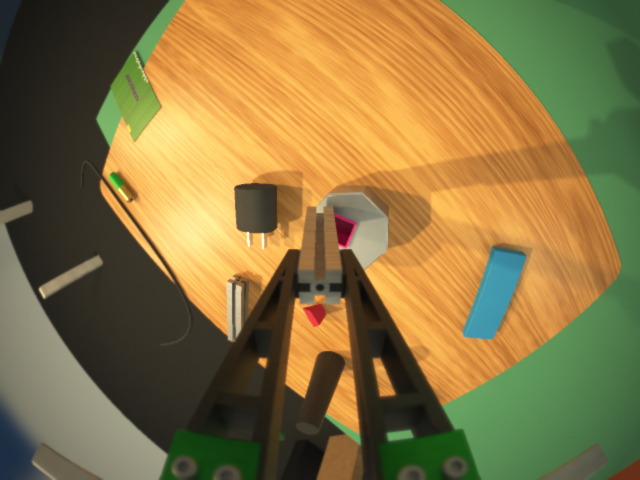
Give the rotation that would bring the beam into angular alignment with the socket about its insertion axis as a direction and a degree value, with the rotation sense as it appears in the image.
clockwise 18 deg
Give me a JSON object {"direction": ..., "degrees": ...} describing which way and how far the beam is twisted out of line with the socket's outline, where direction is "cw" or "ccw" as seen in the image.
{"direction": "ccw", "degrees": 18}
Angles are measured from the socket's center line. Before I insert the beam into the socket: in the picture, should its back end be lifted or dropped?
Lifted
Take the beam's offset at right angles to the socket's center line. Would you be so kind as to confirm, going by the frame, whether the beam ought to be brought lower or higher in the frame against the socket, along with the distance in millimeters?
Lower, 8.8 mm
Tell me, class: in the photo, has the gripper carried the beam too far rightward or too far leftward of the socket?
It has carried it too far leftward.
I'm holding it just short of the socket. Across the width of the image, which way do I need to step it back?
To the right.
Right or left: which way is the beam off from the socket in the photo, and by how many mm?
Left, 10.1 mm
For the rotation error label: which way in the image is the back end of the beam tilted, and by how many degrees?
Right, 15°
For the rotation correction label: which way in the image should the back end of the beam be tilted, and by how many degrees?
Left, 15°
